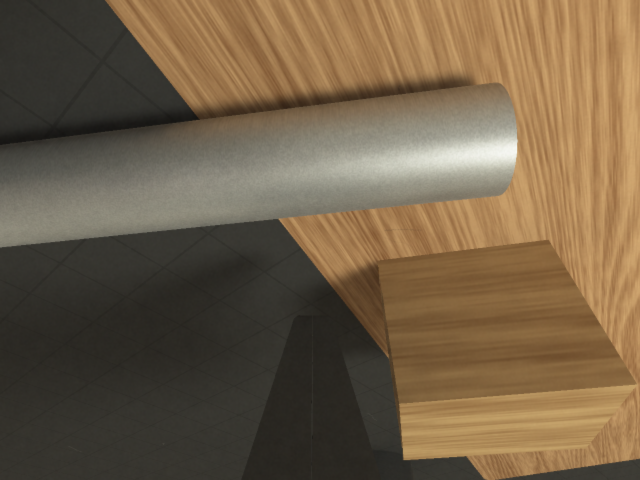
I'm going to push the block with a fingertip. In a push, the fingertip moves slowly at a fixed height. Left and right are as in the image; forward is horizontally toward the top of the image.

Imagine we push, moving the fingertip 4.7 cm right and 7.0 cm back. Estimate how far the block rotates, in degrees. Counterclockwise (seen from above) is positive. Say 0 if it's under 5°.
21

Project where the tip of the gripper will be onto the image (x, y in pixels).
(421, 411)

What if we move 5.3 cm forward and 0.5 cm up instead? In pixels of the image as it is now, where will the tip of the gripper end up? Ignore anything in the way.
(309, 195)

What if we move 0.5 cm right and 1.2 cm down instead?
(326, 291)

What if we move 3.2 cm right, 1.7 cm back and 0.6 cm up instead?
(406, 363)

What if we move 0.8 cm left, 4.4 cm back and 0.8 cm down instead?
(294, 366)

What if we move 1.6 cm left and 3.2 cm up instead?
(250, 421)

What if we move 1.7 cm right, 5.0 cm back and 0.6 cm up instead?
(358, 406)

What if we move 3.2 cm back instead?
(313, 369)
